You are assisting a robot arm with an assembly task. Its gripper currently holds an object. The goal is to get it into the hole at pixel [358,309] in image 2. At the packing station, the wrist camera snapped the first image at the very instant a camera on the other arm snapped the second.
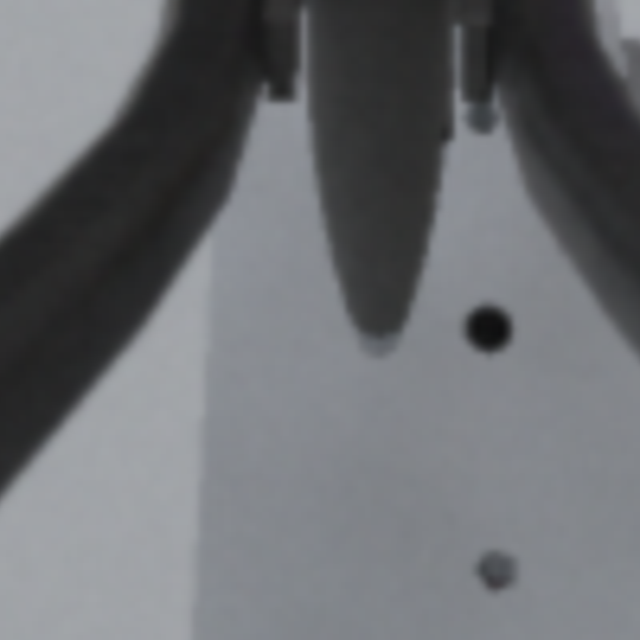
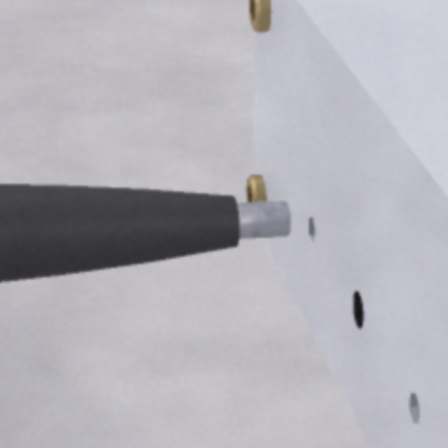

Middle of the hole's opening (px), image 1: [488, 328]
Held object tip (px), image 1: [378, 335]
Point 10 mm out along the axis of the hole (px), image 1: [495, 270]
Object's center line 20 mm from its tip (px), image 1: [378, 211]
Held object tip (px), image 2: [286, 218]
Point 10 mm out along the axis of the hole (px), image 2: [261, 318]
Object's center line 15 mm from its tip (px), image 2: [132, 226]
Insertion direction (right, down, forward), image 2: [0.95, -0.12, 0.30]
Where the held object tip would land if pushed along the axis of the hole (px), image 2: [353, 214]
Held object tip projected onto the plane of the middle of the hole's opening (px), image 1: [376, 374]
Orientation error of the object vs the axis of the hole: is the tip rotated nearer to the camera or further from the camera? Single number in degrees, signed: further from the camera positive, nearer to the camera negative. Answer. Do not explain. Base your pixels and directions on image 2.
1
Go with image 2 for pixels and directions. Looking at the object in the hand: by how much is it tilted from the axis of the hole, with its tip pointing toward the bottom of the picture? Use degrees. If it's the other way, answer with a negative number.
1
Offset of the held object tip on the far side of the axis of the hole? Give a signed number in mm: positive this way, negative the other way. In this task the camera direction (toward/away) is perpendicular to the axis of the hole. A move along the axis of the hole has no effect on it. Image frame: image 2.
-1.2
